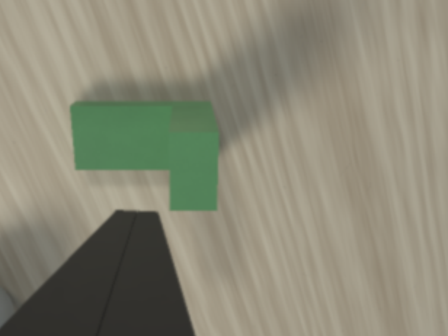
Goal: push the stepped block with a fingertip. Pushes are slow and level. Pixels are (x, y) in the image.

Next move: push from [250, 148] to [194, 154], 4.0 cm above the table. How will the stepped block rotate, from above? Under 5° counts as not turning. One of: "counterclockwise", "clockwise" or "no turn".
no turn
